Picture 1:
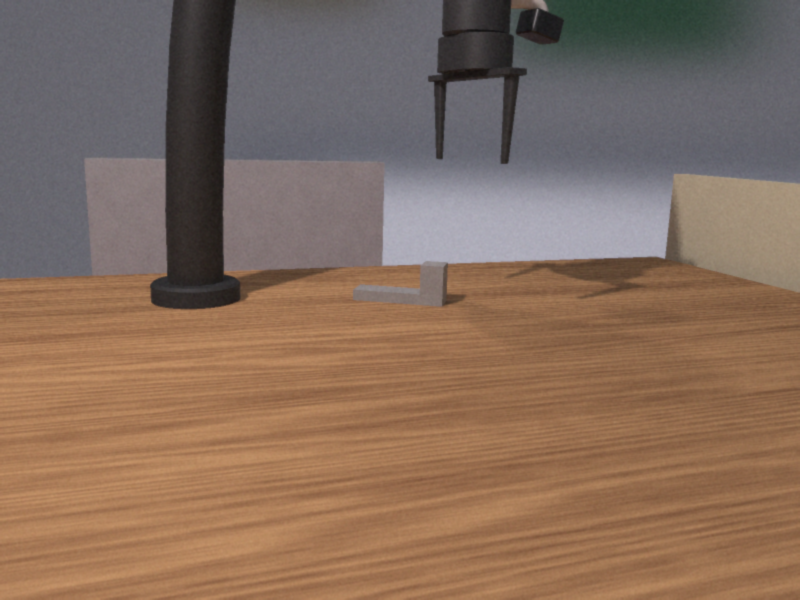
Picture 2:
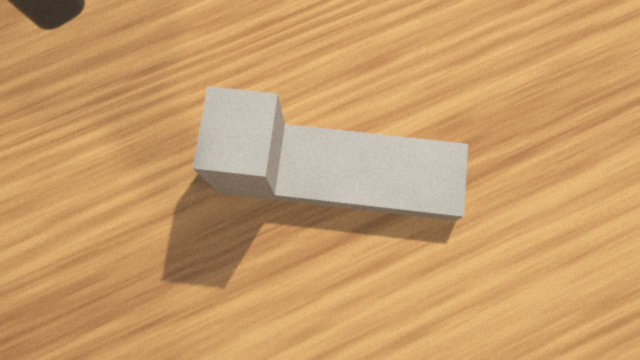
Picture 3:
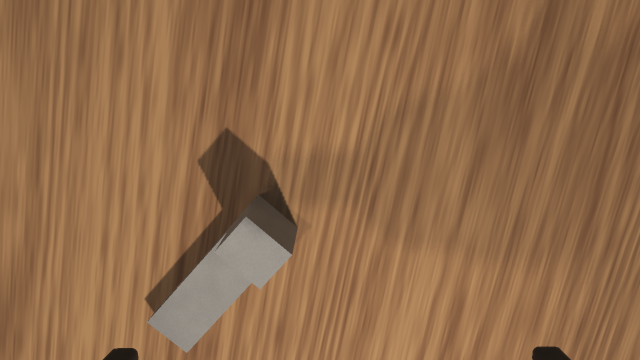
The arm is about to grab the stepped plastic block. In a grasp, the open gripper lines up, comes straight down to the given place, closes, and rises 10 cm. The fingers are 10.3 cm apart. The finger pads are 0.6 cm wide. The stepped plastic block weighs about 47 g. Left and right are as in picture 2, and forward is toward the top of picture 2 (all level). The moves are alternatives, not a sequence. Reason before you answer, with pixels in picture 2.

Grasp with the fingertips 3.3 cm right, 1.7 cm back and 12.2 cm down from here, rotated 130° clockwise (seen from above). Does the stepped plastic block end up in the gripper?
Open fingertips: [106, 117] and [388, 134]
Their height above the table: 2.7 cm
Way in: clear.
The fingers overlap it by 1.5 cm from their tips.
Width at the pads: 2.3 cm
Once gripped, the pads press on it head-on.
Weight: about 47 g
Center of mass: [303, 159], 2.3 cm horizontally from the middle of where it's gripped
The pads can hold that.
Answer: Yes

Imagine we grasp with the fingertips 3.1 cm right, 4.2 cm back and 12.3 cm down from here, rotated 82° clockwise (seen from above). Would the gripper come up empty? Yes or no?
Open fingertips: [124, 297] and [343, 100]
Their height above the table: 2.6 cm
Way in: clear.
The fingers overlap it by 1.6 cm from their tips.
They meet a corner or a slope.
That's too steep for friction to hold.
Answer: Yes

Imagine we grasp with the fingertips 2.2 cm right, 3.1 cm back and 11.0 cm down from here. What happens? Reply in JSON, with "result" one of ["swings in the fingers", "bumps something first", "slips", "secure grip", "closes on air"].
Open fingertips: [128, 41] and [295, 283]
Their height above the table: 3.9 cm
Way in: clear.
The fingers overlap it by 0.3 cm from their tips.
They meet a corner or a slope.
That's too steep for friction to hold.
Answer: {"result": "slips"}

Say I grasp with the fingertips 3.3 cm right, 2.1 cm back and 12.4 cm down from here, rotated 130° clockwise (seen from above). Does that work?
Open fingertips: [106, 129] and [387, 146]
Their height above the table: 2.5 cm
Way in: clear.
The fingers overlap it by 1.7 cm from their tips.
Width at the pads: 2.3 cm
Once gripped, the pads press on it head-on.
Weight: about 47 g
Center of mass: [303, 159], 2.2 cm horizontally from the middle of where it's gripped
The pads can hold that.
Answer: Yes.

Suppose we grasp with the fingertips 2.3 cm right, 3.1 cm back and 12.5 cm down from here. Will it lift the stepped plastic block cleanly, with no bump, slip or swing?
Open fingertips: [144, 60] and [299, 284]
Their height above the table: 2.4 cm
Way in: clear.
The fingers overlap it by 1.8 cm from their tips.
They meet a corner or a slope.
That's too steep for friction to hold.
Answer: No.
